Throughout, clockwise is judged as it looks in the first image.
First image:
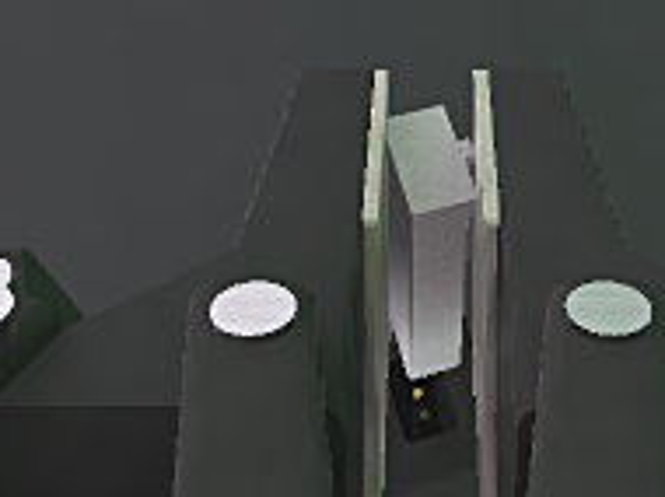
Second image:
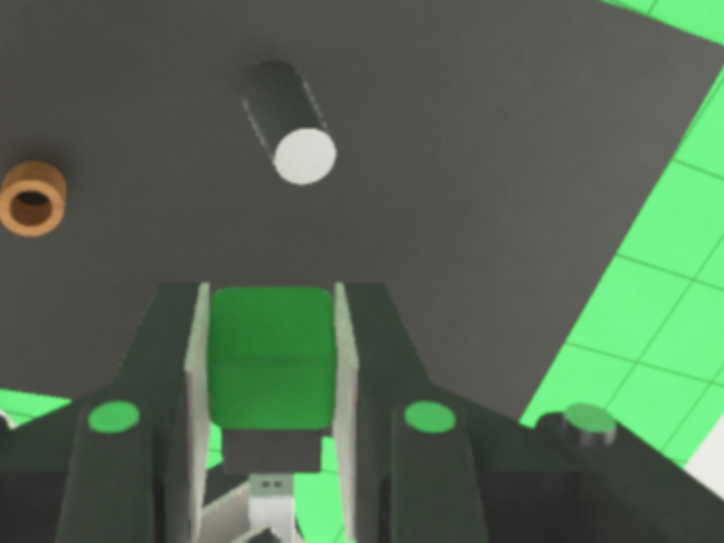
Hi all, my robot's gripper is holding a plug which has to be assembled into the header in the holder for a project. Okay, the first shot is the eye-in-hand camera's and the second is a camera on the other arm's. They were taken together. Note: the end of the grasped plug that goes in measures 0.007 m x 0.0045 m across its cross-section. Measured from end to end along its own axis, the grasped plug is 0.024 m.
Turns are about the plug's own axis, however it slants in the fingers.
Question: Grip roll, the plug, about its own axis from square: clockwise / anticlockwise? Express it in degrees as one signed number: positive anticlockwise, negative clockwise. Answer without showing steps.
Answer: +17

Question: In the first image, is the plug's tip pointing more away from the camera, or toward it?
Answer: away

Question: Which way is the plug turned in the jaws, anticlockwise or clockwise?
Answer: anticlockwise
